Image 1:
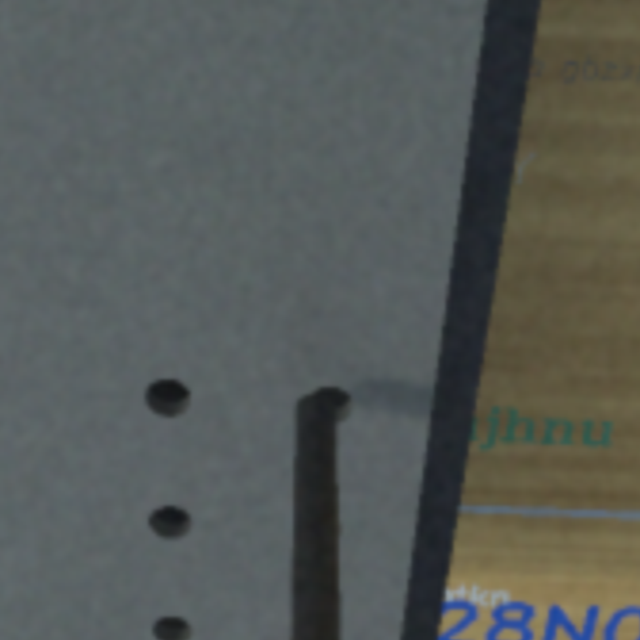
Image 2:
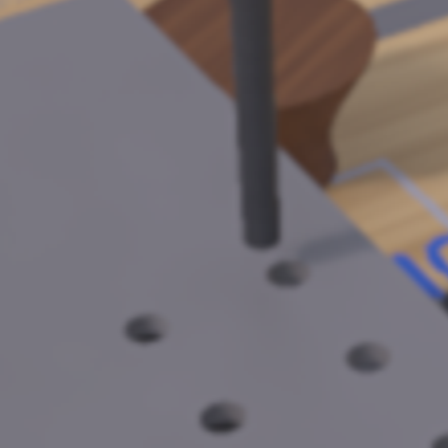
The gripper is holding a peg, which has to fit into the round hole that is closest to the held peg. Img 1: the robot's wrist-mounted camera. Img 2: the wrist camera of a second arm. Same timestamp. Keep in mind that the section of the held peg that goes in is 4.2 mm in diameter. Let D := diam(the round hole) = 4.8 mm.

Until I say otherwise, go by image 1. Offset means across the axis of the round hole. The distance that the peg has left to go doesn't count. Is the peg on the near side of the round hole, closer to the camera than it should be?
Yes
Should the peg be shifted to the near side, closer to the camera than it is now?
No
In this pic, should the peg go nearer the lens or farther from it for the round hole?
Farther
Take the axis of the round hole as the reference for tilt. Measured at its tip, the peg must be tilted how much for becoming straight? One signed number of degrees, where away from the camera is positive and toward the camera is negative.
+4.8°
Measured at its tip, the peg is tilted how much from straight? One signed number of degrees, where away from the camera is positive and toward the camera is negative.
-4.8°
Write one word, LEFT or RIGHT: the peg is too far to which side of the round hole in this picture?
LEFT
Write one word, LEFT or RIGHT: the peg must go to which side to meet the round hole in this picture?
RIGHT
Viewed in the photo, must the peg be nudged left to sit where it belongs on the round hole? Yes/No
No
